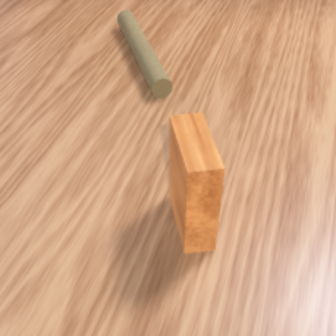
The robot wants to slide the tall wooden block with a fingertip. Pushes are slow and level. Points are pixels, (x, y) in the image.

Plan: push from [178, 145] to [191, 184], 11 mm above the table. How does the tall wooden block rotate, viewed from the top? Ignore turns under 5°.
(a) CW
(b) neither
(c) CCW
b
